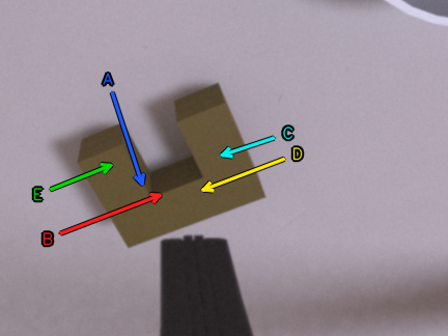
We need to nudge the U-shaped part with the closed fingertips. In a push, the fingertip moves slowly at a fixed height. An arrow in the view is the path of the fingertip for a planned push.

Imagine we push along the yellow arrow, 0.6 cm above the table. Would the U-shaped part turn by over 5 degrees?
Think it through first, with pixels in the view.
The push goes from [283, 159] to [203, 189].
In the view, it goes mostly left.
The center of mass is at [174, 172]. Projected to the push's height, it's at [173, 166].
The push's line passes below the center of mass.
Pushing left, below the center of mass, turns it clockwise.
Answer: Yes.
